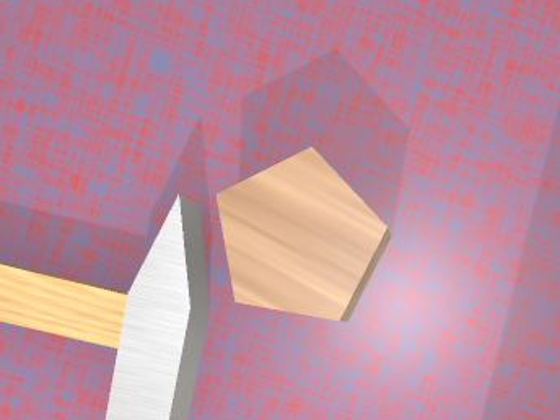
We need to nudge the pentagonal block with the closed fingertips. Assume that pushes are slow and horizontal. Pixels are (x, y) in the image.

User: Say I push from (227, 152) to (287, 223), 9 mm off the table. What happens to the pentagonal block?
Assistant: It slides along with almost no turn.
